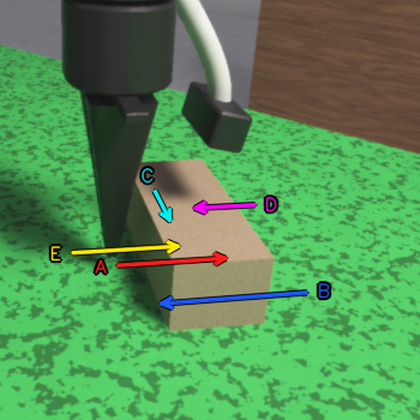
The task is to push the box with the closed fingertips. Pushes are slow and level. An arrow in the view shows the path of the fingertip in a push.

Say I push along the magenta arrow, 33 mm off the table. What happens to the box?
It slides, and turns counterclockwise by about 10° (seen from above).
